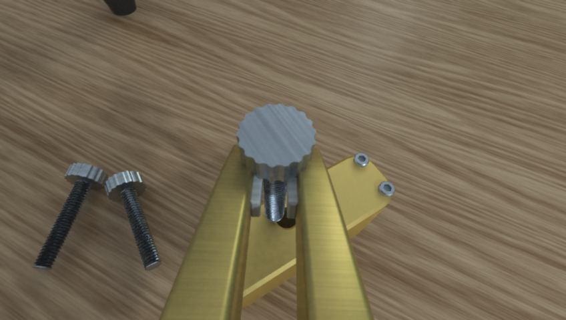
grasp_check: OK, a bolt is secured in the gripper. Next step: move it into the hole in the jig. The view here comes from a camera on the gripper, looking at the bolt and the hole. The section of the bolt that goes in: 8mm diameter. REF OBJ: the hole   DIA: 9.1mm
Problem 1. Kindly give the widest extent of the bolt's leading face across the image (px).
19 px
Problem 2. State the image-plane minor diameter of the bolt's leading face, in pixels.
18 px
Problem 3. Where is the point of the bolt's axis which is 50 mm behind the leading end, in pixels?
[276, 139]
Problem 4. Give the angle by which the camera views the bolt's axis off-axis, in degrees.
21°
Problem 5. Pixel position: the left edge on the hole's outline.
[275, 215]
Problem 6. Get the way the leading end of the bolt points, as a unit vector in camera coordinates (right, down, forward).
[-0.03, 0.52, 0.85]
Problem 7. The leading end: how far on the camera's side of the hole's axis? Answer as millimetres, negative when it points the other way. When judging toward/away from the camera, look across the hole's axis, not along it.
-0.4
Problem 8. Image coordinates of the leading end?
[274, 213]
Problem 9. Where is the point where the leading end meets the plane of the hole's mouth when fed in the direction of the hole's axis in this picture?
[274, 214]
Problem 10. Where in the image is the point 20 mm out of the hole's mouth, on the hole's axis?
[289, 197]
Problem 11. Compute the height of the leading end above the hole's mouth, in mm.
1.8 mm
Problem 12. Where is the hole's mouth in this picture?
[286, 216]
